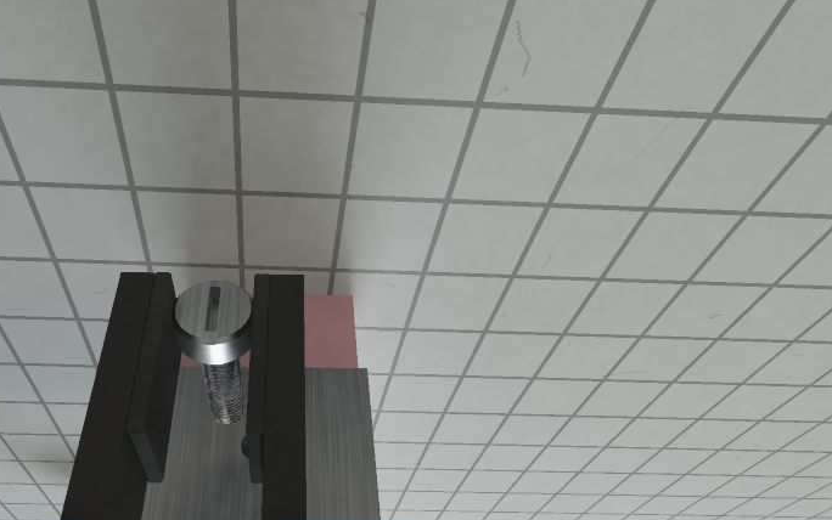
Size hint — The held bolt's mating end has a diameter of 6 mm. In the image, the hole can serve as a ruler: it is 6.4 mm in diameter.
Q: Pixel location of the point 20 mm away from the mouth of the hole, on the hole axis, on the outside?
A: (253, 388)
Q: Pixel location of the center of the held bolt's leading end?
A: (227, 410)
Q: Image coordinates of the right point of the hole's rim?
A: (274, 443)
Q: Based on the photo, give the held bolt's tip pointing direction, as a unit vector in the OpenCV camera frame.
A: [-0.02, 0.59, 0.81]
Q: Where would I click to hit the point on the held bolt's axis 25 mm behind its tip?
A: (214, 317)
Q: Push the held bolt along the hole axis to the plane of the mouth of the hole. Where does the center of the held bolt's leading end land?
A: (232, 444)
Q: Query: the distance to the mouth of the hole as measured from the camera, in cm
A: 11.2 cm
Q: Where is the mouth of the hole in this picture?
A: (257, 445)
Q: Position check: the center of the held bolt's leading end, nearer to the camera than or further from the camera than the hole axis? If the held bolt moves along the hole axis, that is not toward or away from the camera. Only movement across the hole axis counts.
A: Further
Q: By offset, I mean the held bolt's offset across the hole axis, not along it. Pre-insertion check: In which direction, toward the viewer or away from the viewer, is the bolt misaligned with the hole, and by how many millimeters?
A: Away from the viewer, 0.8 mm
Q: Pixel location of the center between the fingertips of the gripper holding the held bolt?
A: (217, 304)
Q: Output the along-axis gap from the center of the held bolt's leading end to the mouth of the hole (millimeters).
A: 12.6 mm
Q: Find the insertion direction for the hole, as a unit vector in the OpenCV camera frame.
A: [-0.02, 0.59, 0.81]
